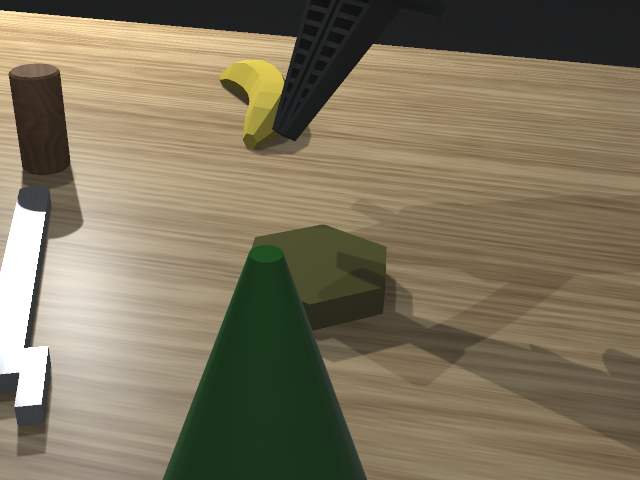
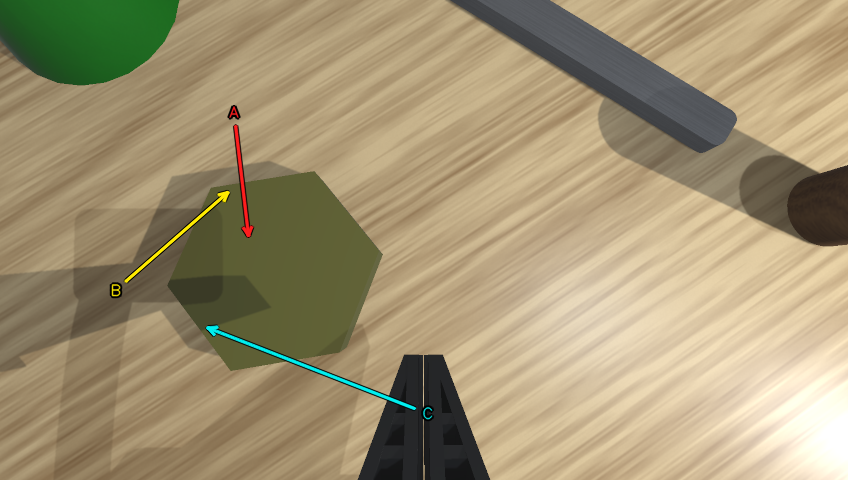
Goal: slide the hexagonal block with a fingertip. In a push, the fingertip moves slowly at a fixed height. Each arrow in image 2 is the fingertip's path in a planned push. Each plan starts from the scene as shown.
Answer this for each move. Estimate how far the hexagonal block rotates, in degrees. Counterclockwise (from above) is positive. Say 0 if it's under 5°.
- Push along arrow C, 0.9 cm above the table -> -24
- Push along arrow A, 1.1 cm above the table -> 7
